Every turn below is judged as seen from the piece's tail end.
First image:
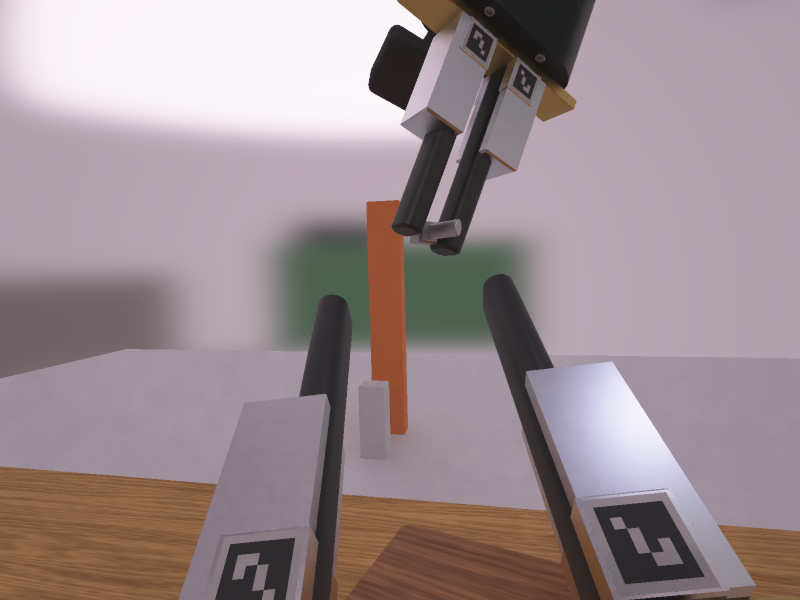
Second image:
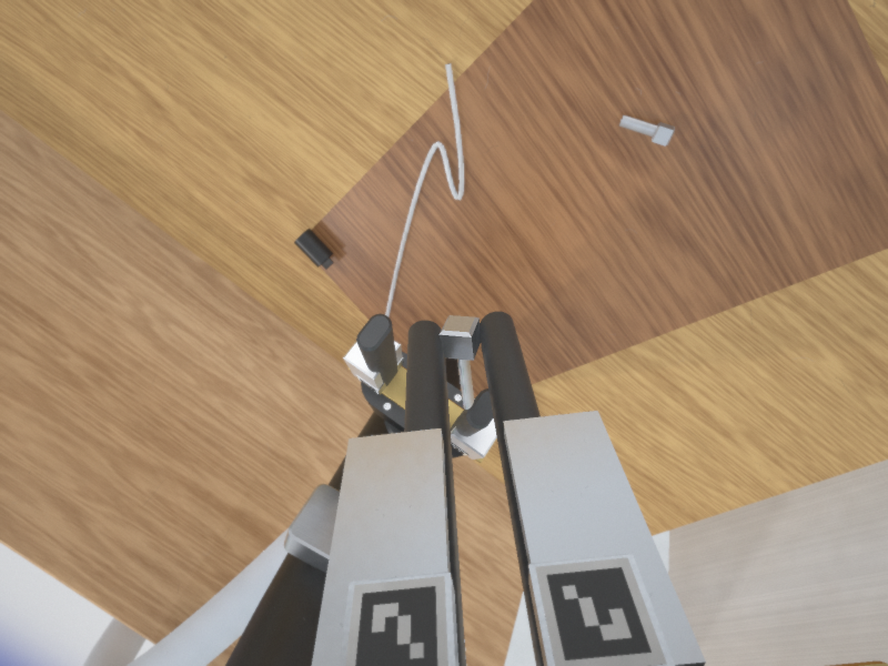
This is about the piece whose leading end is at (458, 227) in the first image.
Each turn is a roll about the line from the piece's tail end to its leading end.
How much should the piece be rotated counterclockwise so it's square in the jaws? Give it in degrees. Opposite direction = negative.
+19
